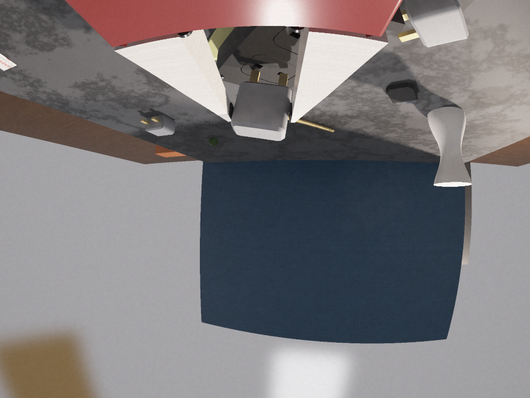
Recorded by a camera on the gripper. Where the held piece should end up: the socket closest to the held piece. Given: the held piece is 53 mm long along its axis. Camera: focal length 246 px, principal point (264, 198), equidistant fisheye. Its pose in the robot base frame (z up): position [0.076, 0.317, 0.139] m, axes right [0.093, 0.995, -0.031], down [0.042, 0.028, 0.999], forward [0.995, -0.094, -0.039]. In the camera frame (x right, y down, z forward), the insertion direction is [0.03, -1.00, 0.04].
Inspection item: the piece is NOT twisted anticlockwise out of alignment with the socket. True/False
False
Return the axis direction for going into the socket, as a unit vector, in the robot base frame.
[0.00, 0.00, -1.00]
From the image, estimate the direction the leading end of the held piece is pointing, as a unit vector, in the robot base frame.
[0.07, 0.13, -0.99]
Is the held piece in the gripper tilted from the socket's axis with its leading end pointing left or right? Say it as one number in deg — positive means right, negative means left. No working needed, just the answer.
8
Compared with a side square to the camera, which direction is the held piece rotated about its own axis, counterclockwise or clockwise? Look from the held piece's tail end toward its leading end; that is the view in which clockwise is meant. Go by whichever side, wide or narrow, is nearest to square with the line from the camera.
Counterclockwise
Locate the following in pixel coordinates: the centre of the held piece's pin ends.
(270, 72)
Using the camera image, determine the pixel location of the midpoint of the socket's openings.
(270, 70)
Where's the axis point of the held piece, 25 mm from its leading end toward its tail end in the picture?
(264, 99)
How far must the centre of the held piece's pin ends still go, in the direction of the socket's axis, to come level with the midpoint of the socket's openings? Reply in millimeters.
3.1 mm
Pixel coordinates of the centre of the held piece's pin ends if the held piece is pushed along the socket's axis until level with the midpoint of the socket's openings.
(270, 69)
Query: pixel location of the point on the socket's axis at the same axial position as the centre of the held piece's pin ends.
(270, 73)
